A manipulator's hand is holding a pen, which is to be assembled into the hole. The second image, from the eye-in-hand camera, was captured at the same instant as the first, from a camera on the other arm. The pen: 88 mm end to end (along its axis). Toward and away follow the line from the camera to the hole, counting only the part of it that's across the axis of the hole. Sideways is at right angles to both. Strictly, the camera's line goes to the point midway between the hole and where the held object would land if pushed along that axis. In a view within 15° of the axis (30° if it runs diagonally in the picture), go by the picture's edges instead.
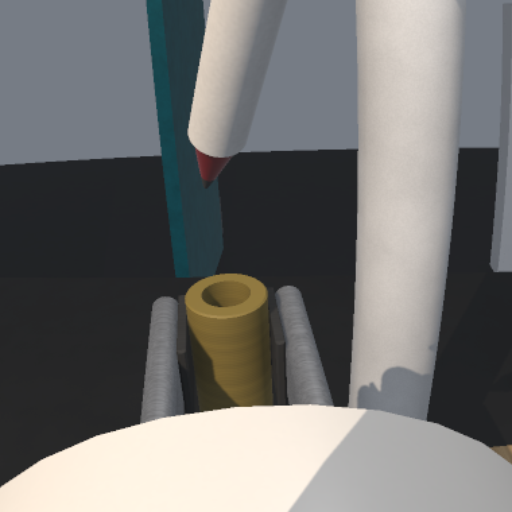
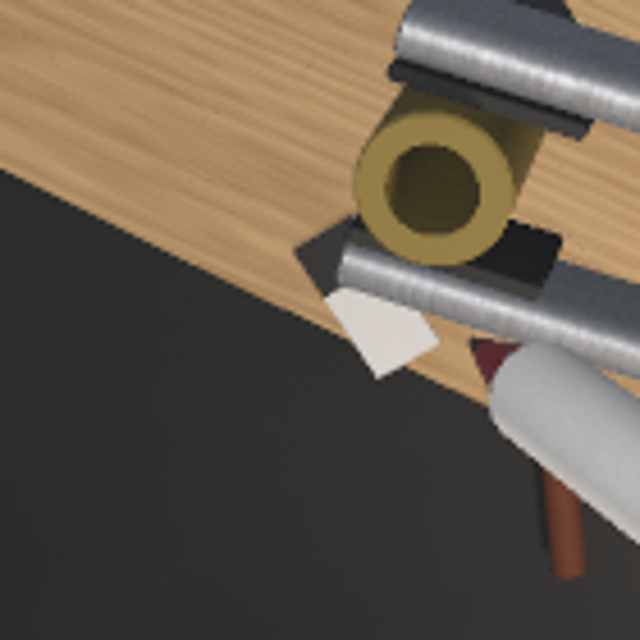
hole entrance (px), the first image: (226, 293)
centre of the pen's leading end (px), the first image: (206, 186)
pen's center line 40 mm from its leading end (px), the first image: (245, 14)
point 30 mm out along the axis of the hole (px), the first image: (214, 163)
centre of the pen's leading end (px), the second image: (472, 341)
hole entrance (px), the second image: (432, 190)
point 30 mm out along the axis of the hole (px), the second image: (376, 296)
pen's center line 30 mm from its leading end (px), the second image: (615, 451)
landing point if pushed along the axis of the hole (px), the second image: (515, 233)
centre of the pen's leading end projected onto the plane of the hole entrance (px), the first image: (218, 320)

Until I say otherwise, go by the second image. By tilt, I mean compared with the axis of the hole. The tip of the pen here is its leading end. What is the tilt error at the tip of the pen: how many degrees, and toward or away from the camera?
18° away from the camera

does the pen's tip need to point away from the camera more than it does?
no

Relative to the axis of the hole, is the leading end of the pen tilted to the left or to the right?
left

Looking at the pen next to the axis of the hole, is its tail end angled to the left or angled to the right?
right
